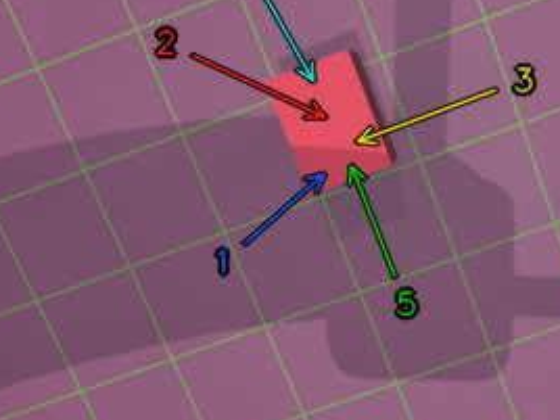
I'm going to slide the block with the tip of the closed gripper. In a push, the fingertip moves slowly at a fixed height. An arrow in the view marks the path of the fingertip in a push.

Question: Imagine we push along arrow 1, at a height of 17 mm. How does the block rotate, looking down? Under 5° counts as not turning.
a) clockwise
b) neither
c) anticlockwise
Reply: c
